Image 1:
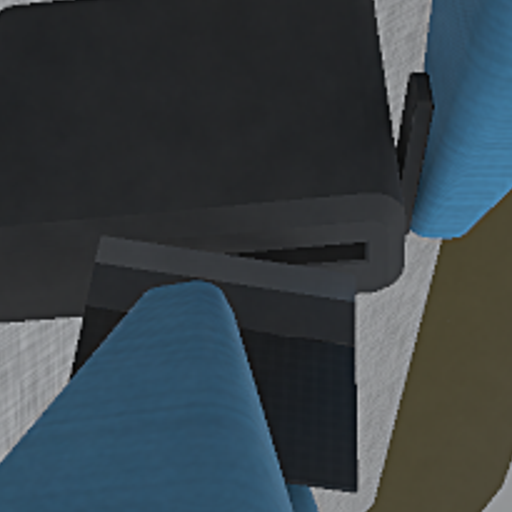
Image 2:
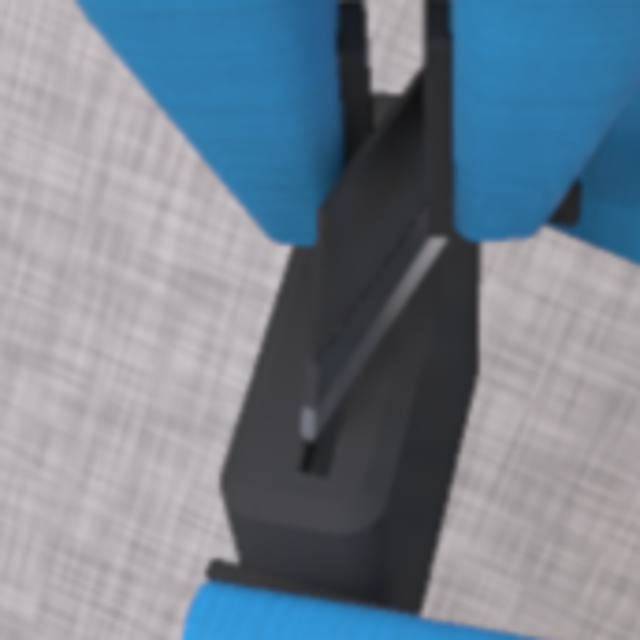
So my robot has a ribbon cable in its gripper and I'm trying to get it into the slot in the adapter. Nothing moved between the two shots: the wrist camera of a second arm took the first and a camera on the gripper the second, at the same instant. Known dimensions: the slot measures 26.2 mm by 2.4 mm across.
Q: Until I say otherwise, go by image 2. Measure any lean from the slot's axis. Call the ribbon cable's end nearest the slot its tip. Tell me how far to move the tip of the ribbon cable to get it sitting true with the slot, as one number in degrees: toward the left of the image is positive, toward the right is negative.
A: -7.0°

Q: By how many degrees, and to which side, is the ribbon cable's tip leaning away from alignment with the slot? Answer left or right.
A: 7.0 degrees, left

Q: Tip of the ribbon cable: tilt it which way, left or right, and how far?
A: 7.0° to the right

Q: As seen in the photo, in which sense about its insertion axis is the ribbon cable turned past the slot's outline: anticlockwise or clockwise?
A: clockwise

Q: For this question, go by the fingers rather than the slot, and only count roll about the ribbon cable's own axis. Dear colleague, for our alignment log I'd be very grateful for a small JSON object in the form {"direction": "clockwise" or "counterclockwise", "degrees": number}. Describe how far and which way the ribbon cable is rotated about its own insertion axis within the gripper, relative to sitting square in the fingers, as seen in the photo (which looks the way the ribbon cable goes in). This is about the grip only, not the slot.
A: {"direction": "clockwise", "degrees": 27.2}

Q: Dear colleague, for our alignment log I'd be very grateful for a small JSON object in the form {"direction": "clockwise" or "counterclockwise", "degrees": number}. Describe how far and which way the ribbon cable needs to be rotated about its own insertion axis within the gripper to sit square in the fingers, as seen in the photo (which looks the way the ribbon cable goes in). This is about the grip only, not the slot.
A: {"direction": "counterclockwise", "degrees": 27.2}

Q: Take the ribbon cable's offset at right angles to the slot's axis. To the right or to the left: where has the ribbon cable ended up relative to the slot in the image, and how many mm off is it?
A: To the right, 2.5 mm

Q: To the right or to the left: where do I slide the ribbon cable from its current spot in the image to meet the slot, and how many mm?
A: To the left, 2.5 mm

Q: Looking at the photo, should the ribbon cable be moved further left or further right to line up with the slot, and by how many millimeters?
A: Further left, 2.5 mm
